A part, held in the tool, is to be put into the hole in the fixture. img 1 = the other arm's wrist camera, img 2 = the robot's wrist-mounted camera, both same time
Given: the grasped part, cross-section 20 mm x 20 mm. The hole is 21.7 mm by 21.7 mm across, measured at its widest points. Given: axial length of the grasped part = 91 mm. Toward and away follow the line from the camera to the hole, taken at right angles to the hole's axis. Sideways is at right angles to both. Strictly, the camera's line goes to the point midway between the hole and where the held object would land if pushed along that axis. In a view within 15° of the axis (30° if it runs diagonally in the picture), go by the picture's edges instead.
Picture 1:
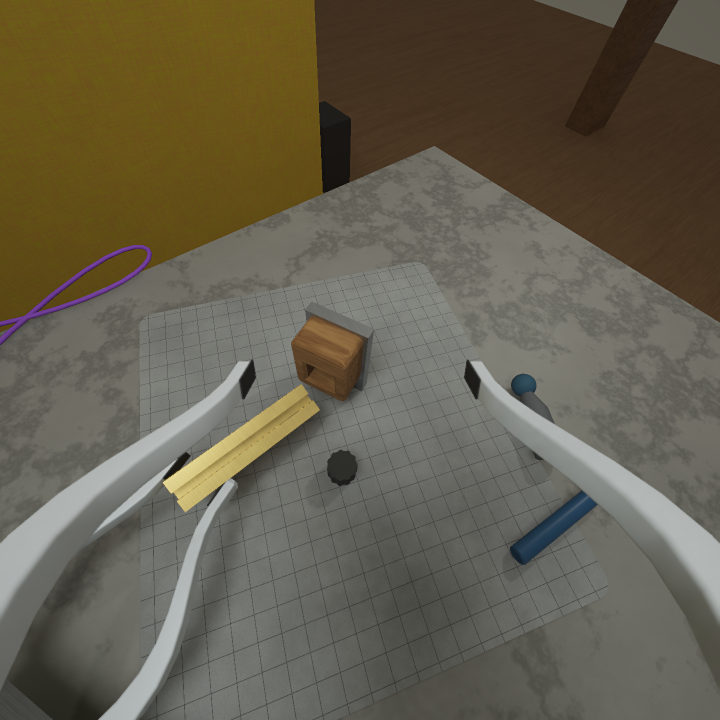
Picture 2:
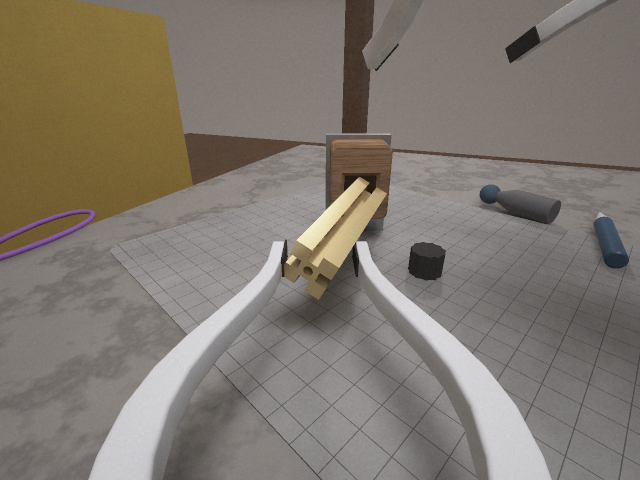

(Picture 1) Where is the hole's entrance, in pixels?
(319, 378)
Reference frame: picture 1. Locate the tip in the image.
(307, 398)
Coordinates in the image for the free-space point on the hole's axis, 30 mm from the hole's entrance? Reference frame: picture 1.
(295, 414)
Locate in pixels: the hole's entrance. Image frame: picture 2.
(360, 191)
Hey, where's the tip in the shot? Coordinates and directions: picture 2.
(365, 197)
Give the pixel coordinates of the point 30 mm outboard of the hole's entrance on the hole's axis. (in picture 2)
(365, 207)
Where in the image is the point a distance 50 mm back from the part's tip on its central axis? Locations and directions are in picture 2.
(340, 230)
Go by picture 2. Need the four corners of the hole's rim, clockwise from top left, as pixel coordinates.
(344, 176), (377, 176), (374, 206), (343, 206)
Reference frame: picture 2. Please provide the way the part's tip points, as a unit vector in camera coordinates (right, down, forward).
[0.37, -0.43, 0.82]
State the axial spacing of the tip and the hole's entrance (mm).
16.8 mm
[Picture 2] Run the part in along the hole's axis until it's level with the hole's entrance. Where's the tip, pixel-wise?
(362, 189)
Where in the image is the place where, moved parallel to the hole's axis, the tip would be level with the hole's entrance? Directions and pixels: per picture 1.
(321, 378)
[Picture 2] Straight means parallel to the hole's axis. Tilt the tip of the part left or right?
Left
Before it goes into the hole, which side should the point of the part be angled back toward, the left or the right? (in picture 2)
It should be angled back toward the left.
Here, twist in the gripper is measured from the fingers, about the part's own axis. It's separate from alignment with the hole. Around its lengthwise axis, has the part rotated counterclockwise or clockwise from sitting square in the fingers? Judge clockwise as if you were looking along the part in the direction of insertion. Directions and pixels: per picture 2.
Clockwise
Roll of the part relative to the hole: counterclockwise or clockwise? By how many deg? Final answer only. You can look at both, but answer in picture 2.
Clockwise, 26°
